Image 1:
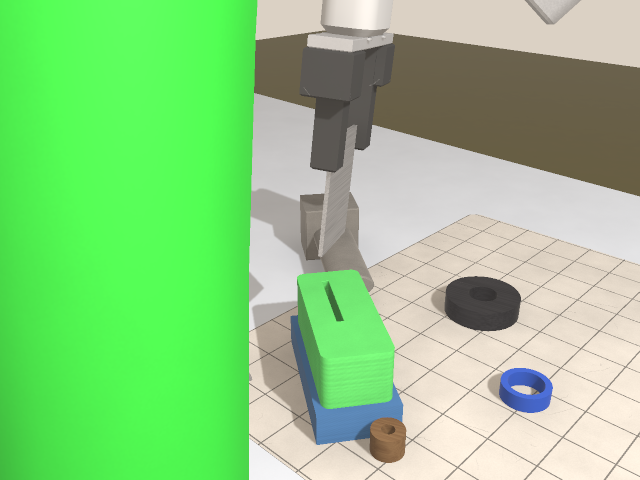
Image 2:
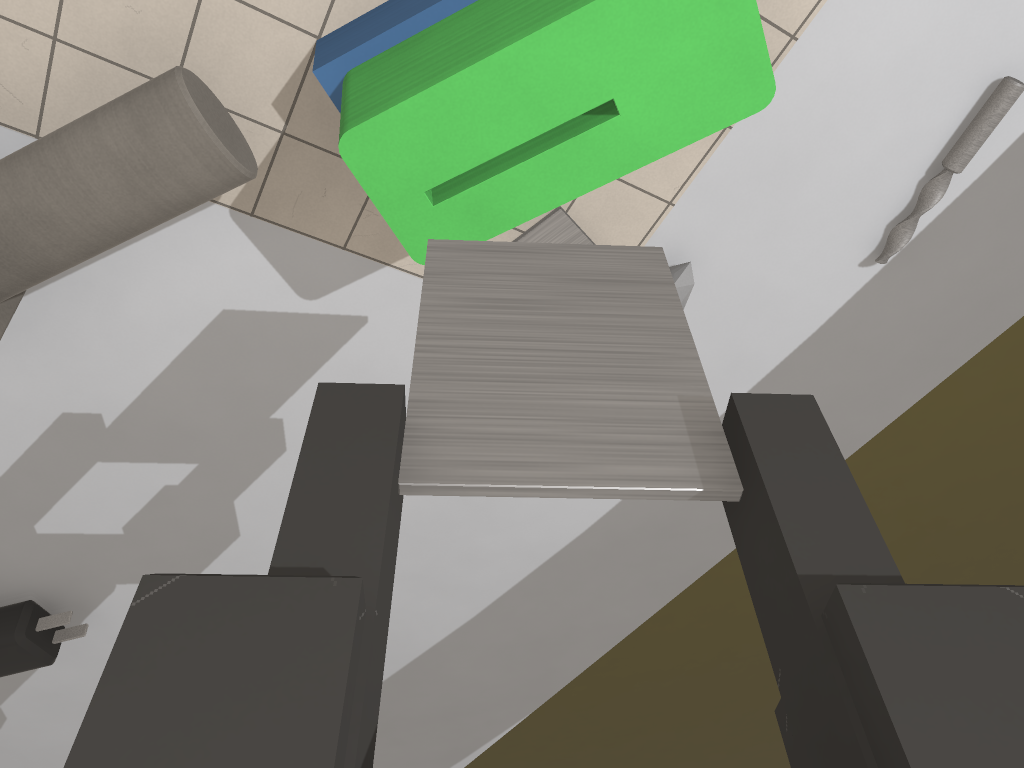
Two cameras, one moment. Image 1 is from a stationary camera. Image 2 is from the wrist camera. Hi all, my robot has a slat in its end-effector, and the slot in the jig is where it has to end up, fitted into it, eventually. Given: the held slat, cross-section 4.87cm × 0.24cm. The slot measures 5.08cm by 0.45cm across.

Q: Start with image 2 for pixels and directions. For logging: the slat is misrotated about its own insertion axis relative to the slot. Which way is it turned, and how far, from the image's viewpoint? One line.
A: clockwise 28 degrees
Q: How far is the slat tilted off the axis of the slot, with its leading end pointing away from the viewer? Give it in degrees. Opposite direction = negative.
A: 6
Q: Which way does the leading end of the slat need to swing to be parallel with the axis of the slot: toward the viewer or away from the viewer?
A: Toward
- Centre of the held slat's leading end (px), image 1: [332, 243]
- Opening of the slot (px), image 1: [332, 300]
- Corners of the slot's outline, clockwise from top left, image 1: [321, 281], [328, 280], [343, 320], [336, 321]
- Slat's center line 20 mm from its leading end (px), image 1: [335, 212]
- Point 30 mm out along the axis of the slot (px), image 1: [332, 258]
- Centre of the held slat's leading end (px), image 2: [545, 247]
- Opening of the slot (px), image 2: [520, 154]
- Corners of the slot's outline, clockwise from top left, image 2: [424, 192], [613, 99], [619, 115], [433, 206]
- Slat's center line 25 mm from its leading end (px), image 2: [552, 315]
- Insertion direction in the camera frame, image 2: [-0.12, -0.68, 0.72]
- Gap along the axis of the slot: 40.3 mm
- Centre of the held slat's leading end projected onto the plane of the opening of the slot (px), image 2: [520, 155]
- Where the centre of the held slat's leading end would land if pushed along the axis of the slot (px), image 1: [332, 300]
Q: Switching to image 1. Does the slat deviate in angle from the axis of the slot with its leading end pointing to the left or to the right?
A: Left
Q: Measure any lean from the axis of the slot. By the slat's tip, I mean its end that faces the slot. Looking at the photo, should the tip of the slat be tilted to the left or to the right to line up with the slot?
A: To the right.
